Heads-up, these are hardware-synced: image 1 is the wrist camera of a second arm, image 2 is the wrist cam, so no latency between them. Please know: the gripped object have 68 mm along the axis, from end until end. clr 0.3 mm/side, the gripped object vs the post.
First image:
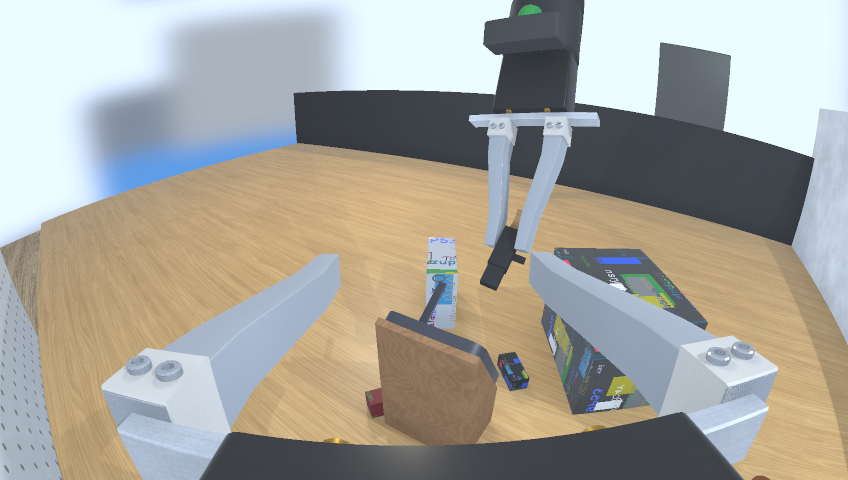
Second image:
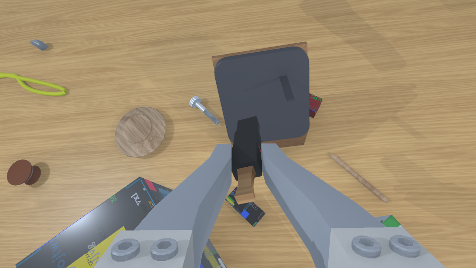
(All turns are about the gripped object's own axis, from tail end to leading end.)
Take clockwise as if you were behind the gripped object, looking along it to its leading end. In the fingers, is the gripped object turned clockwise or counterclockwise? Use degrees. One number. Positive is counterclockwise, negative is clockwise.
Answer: 18

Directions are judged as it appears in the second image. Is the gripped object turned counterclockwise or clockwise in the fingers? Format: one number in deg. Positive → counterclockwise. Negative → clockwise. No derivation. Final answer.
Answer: 18
